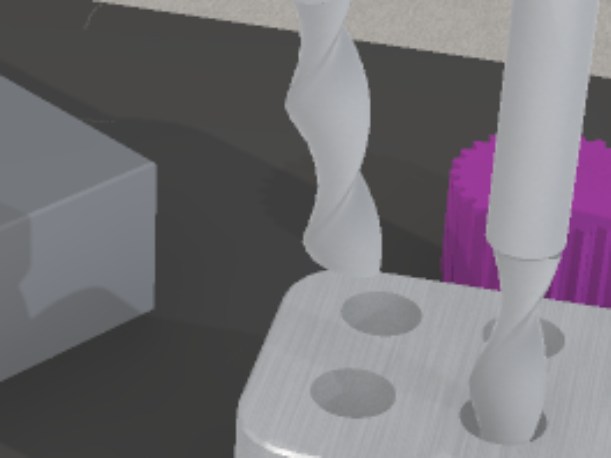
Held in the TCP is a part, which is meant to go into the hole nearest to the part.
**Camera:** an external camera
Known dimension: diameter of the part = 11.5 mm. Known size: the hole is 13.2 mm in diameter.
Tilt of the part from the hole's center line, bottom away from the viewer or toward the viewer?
away

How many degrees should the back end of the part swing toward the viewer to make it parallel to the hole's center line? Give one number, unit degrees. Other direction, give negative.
-19
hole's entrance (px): [353, 392]
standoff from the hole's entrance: 24.5 mm

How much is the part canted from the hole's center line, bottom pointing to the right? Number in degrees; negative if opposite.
6

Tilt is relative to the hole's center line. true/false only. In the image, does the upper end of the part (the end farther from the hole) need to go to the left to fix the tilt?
false

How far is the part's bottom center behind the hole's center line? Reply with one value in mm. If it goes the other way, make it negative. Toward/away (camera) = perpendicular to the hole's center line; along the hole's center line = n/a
-1.1

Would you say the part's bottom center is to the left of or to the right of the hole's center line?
left

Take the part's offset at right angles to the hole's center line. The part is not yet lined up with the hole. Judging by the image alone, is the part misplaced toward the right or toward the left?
Toward the left
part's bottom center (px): [344, 260]
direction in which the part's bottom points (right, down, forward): [0.13, 0.63, 0.77]
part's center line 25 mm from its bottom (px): [332, 146]
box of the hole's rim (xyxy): [310, 368, 396, 418]
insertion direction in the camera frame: [-0.02, 0.84, 0.54]
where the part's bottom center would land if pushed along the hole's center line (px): [334, 395]
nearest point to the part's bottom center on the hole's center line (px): [363, 257]
